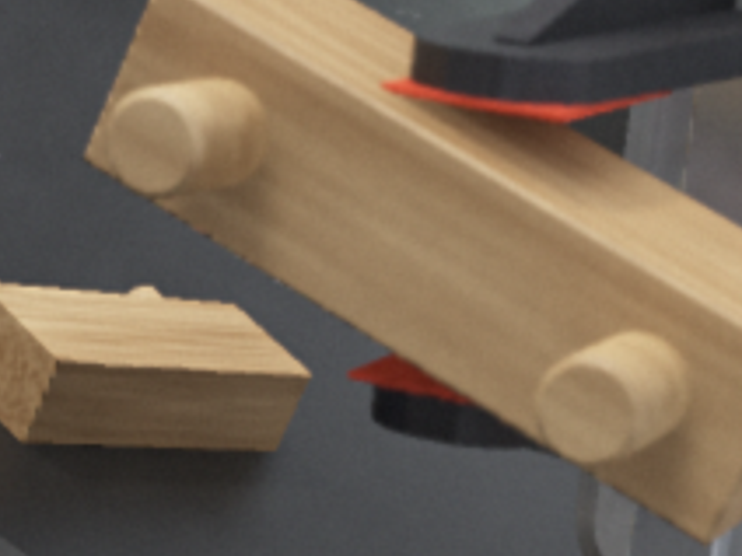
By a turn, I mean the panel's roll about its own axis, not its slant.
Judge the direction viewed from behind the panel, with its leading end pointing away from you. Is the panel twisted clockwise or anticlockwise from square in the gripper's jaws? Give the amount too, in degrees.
Anticlockwise, 20 degrees
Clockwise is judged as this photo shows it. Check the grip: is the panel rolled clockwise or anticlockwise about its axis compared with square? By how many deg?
Clockwise, 20 degrees
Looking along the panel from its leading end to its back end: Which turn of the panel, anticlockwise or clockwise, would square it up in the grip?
Anticlockwise
